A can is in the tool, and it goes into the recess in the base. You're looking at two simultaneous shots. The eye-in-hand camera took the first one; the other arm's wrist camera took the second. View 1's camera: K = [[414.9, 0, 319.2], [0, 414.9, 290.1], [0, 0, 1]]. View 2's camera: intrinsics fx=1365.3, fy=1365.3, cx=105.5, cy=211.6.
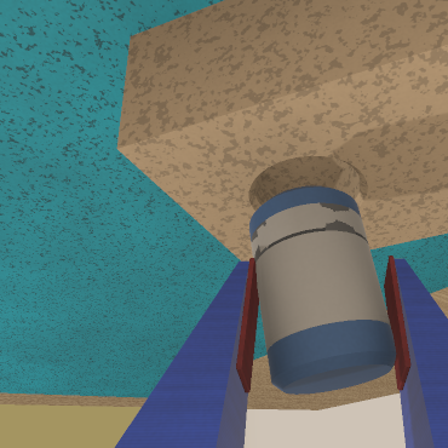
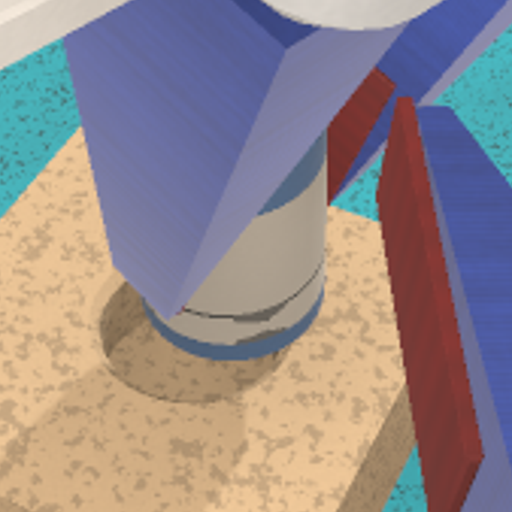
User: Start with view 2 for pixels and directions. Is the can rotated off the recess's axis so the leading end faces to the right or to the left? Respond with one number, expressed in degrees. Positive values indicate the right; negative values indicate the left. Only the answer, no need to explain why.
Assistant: +3
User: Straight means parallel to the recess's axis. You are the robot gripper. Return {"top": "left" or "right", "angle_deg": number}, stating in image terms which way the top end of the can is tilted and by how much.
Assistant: {"top": "left", "angle_deg": 3}
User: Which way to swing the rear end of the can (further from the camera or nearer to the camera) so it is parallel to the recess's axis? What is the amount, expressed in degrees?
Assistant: further, 5°
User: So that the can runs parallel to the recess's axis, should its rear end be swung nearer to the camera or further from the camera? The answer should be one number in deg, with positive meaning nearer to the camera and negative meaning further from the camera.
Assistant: -5
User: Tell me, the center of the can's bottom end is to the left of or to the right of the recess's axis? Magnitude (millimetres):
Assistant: right, 6 mm
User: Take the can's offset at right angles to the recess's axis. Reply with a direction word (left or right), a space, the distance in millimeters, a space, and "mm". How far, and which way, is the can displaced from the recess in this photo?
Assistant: right 6 mm
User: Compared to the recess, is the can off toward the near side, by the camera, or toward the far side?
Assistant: Toward the near side, 3 mm.
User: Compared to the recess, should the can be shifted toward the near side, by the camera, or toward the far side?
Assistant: Toward the far side, 3 mm.
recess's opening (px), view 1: (308, 196)
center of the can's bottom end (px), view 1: (303, 215)
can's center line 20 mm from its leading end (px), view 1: (318, 288)
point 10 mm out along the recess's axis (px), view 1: (311, 228)
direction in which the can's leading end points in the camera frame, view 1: [-0.19, -0.90, 0.38]
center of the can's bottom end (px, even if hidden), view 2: (232, 292)
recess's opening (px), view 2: (191, 320)
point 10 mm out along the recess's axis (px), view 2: (191, 277)
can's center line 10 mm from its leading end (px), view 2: (229, 250)
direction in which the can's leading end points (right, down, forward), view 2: [0.11, 0.64, 0.76]
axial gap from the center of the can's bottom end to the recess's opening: 10 mm
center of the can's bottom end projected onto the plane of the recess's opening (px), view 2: (231, 335)
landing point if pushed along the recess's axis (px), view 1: (300, 181)
